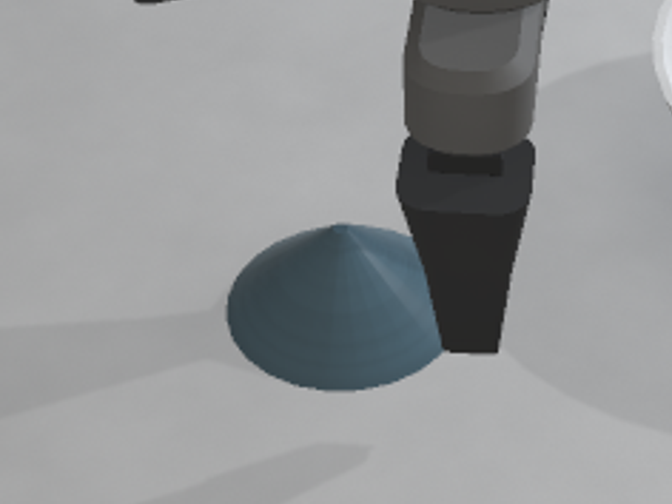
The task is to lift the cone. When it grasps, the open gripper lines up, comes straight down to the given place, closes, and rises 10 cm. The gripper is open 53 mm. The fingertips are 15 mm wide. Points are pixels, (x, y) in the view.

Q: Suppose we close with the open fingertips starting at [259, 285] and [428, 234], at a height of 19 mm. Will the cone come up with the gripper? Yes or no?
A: No
